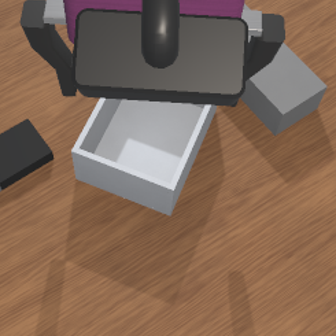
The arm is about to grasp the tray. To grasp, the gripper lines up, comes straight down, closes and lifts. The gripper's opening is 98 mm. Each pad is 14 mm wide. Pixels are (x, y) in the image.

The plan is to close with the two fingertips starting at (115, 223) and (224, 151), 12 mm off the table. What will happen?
It slips out as the fingers close.
